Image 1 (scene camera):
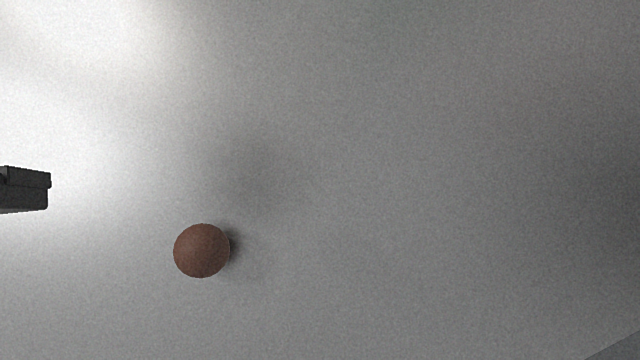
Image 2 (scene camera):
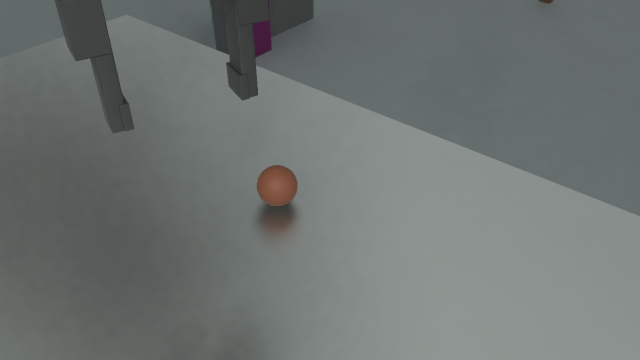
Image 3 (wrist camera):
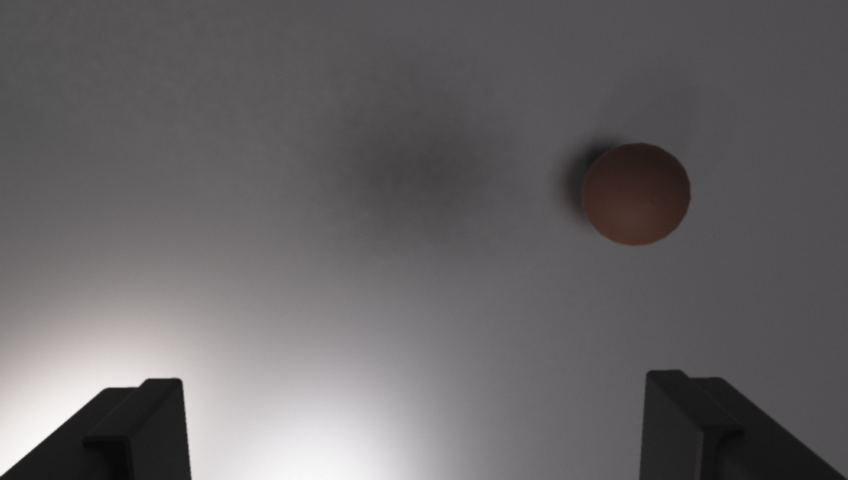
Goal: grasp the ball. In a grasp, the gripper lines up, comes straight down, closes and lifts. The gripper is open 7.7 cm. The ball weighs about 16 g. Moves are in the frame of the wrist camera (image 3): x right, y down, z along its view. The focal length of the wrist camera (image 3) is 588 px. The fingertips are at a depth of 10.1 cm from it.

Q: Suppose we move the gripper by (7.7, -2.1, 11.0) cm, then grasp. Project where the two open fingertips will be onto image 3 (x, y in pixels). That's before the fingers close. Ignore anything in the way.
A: (529, 280) and (742, 277)

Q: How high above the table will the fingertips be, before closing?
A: 2.5 cm

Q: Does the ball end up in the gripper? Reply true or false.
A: false

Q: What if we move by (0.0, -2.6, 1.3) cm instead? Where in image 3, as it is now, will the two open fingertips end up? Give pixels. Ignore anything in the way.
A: (219, 288) and (617, 283)
